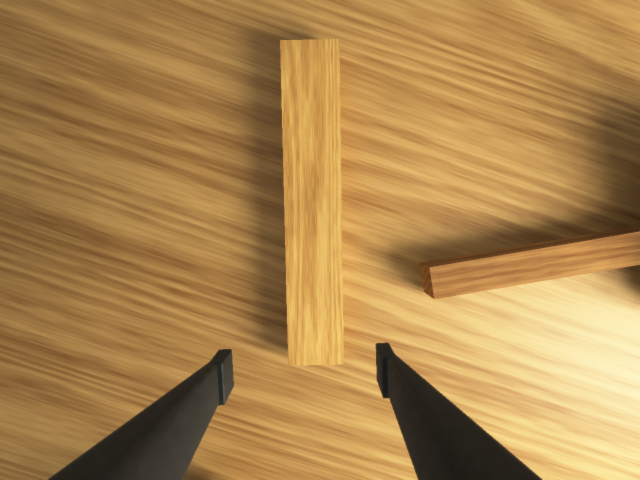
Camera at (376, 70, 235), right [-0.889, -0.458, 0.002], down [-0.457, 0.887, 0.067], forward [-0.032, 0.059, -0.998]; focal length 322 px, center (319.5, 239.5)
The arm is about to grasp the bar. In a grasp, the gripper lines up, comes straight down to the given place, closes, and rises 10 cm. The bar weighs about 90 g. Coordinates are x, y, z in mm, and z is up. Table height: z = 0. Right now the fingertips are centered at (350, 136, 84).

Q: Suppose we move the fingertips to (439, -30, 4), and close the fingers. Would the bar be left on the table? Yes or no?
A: No

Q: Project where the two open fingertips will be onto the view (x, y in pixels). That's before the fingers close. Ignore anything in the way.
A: (255, 50) and (355, 46)

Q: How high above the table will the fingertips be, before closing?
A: 4 mm
